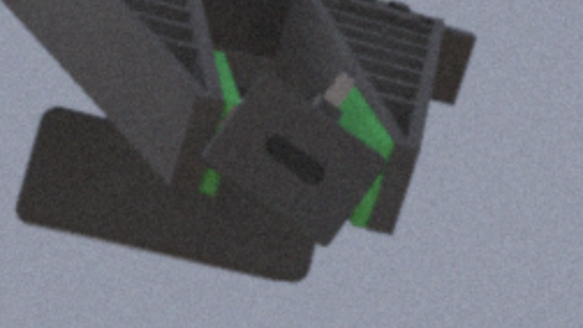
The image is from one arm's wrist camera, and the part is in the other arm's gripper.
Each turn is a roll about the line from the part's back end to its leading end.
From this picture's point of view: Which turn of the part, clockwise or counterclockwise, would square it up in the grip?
Counterclockwise
